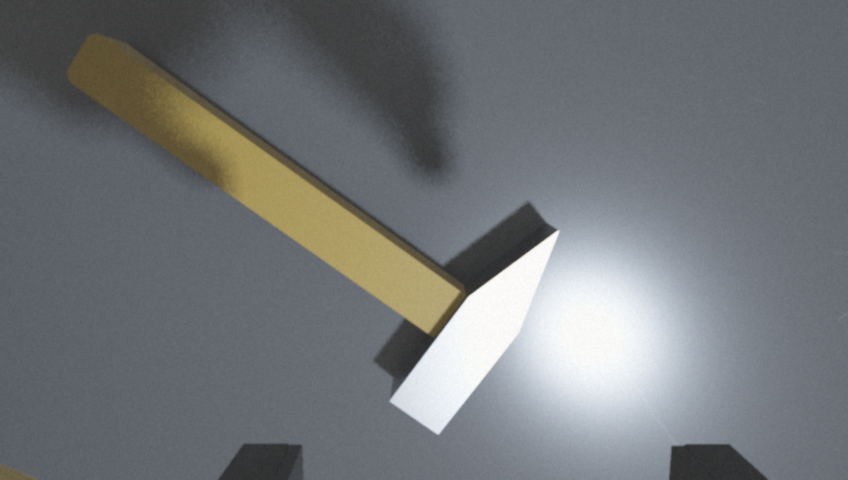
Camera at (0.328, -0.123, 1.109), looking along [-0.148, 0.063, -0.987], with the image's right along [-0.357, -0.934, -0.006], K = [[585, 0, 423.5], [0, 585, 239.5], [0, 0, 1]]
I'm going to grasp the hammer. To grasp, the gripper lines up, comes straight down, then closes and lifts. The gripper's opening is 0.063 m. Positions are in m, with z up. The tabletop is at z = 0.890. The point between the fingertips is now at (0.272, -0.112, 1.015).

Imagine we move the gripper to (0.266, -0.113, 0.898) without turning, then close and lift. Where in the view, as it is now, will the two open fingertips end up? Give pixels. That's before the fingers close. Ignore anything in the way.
(378, 312) and (547, 312)

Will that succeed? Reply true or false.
true

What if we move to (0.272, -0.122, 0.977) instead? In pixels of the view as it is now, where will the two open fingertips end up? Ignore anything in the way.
(376, 370) and (641, 370)
